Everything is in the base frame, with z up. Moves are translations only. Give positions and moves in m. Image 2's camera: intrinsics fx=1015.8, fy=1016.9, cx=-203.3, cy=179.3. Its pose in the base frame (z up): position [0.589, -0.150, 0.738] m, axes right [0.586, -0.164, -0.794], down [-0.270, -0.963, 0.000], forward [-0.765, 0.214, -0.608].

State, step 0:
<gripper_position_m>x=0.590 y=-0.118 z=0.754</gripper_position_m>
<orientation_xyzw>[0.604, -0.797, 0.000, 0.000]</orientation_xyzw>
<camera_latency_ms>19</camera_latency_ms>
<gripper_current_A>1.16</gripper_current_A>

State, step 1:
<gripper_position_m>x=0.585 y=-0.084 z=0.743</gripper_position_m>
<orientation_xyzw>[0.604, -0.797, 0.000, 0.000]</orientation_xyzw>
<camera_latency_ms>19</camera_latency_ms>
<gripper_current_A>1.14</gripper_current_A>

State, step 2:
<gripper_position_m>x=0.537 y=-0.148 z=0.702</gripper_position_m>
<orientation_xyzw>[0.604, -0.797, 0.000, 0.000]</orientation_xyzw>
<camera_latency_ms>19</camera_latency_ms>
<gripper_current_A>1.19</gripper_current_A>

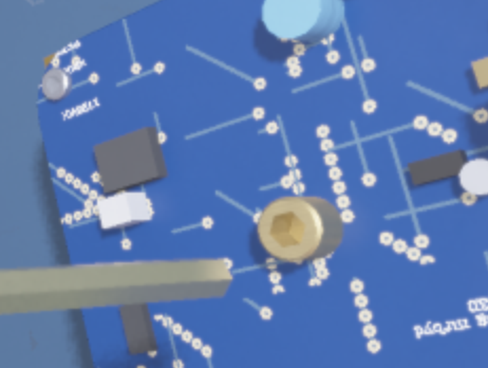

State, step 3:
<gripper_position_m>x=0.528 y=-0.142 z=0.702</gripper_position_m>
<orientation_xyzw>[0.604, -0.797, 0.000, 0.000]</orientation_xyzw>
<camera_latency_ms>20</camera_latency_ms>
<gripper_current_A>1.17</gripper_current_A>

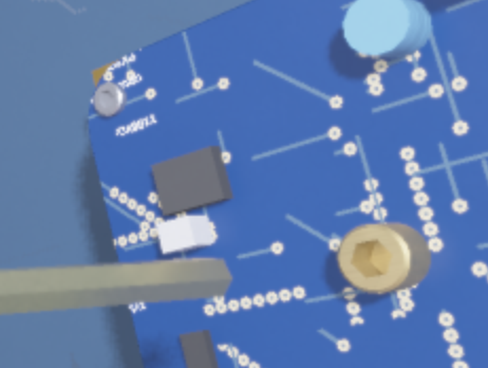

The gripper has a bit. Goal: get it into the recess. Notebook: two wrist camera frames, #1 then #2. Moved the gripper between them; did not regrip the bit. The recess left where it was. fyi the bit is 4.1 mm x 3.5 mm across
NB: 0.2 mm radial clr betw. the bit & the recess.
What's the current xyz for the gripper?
x=0.528 y=-0.142 z=0.702

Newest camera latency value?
20 ms

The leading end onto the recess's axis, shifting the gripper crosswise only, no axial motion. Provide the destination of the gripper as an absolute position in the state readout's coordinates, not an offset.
x=0.530 y=-0.142 z=0.702

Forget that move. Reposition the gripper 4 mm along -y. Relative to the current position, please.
x=0.000 y=-0.004 z=0.000
